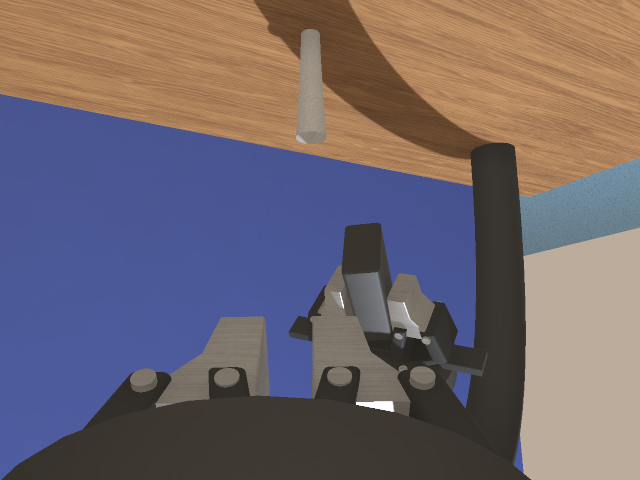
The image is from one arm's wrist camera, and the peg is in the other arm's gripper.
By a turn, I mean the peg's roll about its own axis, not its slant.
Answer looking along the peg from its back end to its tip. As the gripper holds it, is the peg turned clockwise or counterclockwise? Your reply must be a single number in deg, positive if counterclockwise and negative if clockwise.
-18
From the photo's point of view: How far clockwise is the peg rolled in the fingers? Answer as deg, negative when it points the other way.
-18
